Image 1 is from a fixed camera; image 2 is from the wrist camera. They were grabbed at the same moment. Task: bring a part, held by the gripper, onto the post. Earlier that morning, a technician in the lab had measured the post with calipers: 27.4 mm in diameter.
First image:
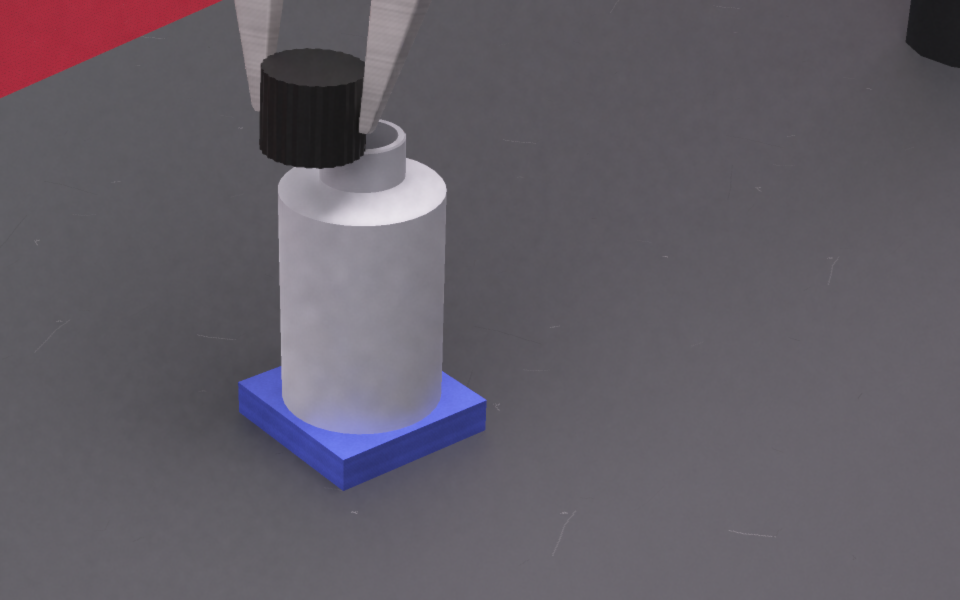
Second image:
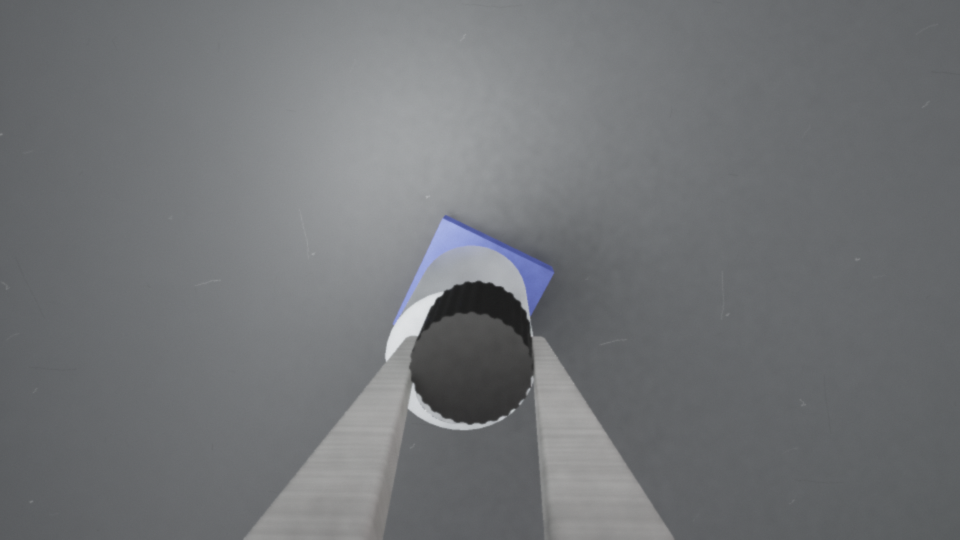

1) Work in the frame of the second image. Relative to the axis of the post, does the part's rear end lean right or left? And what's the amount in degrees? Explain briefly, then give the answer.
Leading end at (477, 330)
20 mm back along its center line: (472, 359)
If it were straight, that would be at (474, 357)
The difference has a component of 1.2 px left
At about 3.7 px/mm, that's 1.2 / 3.7 = 0.3 mm
Its rear end leans asin(0.3 / 20) = 1° that way, so its leading end points right
Answer: Left, 1°

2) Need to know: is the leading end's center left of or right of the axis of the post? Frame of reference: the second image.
Right

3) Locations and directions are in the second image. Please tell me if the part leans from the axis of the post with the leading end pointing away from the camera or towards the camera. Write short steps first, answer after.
Leading end at (477, 330)
20 mm back along its center line: (472, 359)
If it were straight, that would be at (474, 357)
The difference has a component of 3.0 px away from the camera
At about 3.43 px/mm, that's 3.0 / 3.43 = 0.9 mm
Its rear end leans asin(0.9 / 20) = 3° that way, so its leading end points towards the camera
Answer: Towards

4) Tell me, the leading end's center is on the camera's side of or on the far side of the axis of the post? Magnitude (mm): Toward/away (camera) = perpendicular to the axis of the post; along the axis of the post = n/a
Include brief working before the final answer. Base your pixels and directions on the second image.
The second image: leading end at (477, 330), post at (456, 386)
The first image: leading end at (312, 147), post at (362, 134)
Let g be the gap along the axis, d the offset away from the second image's camera, and s the offset to the right in the second image
s ≈ 3.9 mm
In the second image it looks -17.5 mm out along the axis: 0.45 g + 0.89 d - 0.02 s = -17.5
In the first image it looks -4.1 mm out along the axis: 0.91 g + 0.33 d + 0.24 s = -4.1
Solving: g = 1.9 mm, d = -20.5 mm
Answer: Camera's side, 20.5 mm
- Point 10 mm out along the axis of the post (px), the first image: (362, 104)
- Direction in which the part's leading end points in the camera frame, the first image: [-0.07, 0.89, 0.46]
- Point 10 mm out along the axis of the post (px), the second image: (453, 401)
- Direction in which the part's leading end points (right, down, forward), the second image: [0.06, -0.28, 0.96]
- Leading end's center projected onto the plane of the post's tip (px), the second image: (477, 328)
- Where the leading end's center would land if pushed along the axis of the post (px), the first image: (312, 153)
